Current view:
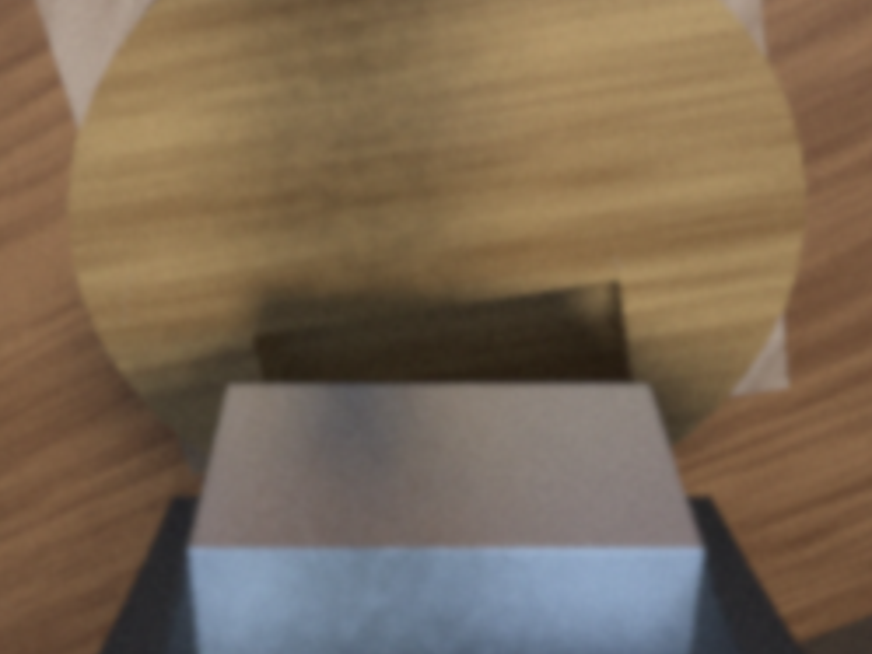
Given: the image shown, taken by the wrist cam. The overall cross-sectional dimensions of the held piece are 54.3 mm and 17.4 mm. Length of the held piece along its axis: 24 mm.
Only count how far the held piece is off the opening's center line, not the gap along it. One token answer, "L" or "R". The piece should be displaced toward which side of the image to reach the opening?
R

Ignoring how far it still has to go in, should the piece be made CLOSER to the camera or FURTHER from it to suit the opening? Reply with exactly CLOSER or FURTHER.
FURTHER

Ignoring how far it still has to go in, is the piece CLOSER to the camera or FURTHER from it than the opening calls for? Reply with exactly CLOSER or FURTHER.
CLOSER

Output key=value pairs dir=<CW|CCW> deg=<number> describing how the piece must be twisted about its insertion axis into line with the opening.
dir=CCW deg=10.4

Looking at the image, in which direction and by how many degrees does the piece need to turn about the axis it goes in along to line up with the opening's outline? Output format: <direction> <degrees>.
counterclockwise 10.4

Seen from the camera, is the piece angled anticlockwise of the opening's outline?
No
